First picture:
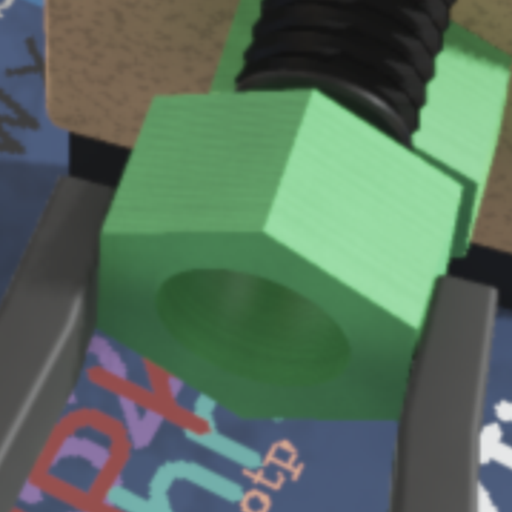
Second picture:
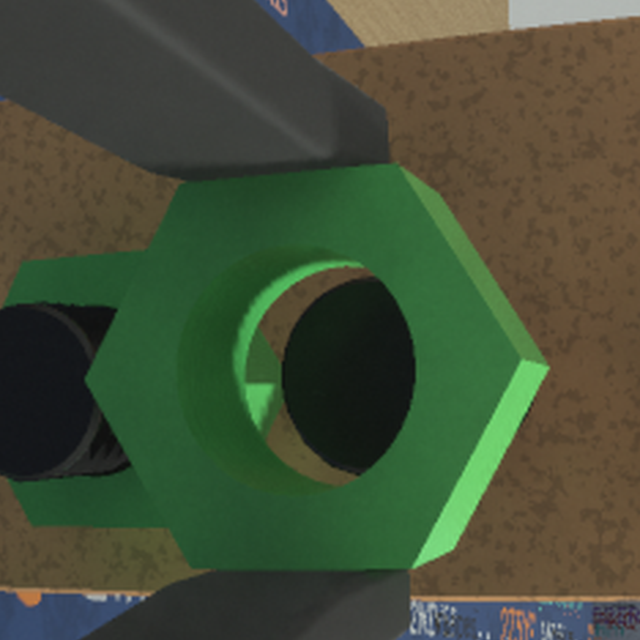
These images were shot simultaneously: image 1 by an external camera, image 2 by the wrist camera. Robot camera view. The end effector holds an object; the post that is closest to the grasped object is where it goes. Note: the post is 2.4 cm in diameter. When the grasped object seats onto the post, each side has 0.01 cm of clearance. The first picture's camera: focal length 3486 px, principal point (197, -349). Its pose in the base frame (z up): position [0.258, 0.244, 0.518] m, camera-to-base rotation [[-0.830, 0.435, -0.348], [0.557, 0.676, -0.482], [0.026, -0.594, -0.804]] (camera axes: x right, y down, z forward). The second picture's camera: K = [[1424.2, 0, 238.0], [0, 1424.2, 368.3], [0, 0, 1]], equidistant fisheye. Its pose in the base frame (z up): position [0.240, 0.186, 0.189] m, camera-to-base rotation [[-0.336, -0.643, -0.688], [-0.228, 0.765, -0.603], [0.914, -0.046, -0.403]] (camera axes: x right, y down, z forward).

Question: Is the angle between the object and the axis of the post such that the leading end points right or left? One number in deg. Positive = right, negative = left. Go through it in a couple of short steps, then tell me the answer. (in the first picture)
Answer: Leading end at (301, 188)
20 mm back along its center line: (253, 325)
If it were straight, that would be at (256, 332)
The difference has a component of 4.9 px left
At about 8.45 px/mm, that's 4.9 / 8.45 = 0.6 mm
Its rear end leans asin(0.6 / 20) = 2° that way, so its leading end points right
=> 2

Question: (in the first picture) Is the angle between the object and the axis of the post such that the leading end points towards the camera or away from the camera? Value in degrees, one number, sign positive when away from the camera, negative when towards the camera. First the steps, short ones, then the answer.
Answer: Leading end at (301, 188)
20 mm back along its center line: (253, 325)
If it were straight, that would be at (256, 332)
The difference has a component of 5.0 px towards the camera
At about 3.63 px/mm, that's 5.0 / 3.63 = 1.4 mm
Its rear end leans asin(1.4 / 20) = 4° that way, so its leading end points away from the camera
=> 4
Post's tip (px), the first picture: (318, 131)
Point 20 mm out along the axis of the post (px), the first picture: (275, 272)
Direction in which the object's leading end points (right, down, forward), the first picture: [0.30, -0.72, 0.63]
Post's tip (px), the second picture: (371, 375)
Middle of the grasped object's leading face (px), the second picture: (348, 375)
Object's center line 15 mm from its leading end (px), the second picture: (309, 371)
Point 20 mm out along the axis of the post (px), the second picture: (309, 375)
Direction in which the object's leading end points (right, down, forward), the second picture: [0.34, 0.03, 0.94]
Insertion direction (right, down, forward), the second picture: [0.40, 0.01, 0.91]
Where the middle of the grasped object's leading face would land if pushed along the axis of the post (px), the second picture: (372, 375)
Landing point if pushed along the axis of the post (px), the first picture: (318, 131)

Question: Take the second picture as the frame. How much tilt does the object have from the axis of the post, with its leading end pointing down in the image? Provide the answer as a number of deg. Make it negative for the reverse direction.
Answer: 1
